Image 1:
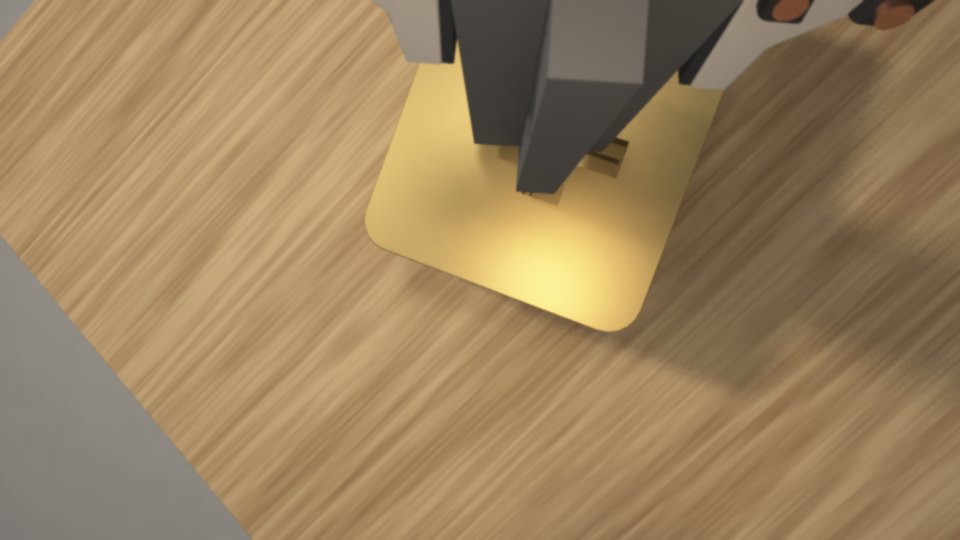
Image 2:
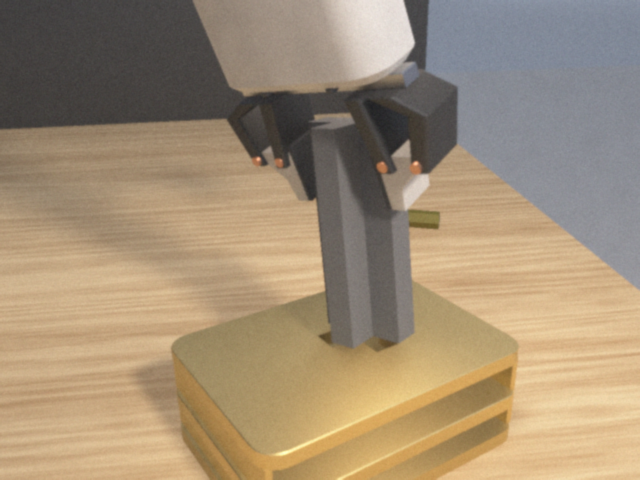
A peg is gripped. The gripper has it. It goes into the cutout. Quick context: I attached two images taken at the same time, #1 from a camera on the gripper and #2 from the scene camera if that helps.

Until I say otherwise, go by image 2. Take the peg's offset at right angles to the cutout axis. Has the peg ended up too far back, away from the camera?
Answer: No

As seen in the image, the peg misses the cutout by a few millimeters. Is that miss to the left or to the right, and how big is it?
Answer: To the right, 4 mm

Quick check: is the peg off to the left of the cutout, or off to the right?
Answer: It's off to the right.

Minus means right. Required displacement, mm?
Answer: 4 mm

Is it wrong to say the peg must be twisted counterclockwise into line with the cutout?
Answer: Yes

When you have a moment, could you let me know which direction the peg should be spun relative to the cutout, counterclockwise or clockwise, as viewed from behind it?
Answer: Clockwise

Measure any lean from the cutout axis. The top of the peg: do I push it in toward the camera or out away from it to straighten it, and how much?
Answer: In toward the camera, 5 degrees

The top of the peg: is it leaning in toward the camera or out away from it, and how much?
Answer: Out away from the camera, 5 degrees

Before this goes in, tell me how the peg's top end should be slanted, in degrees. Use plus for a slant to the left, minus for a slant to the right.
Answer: -5°

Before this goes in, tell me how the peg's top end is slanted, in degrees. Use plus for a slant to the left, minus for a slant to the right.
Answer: +5°

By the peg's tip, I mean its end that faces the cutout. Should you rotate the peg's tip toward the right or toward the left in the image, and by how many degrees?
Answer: Toward the left, 5°
